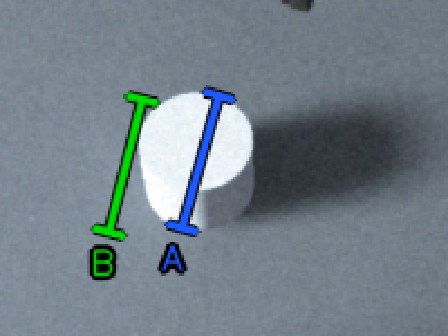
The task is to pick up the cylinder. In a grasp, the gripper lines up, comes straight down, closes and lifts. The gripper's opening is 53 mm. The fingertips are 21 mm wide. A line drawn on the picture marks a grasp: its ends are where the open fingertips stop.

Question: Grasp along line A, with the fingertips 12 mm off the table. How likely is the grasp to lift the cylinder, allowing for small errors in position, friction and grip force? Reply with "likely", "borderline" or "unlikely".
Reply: likely
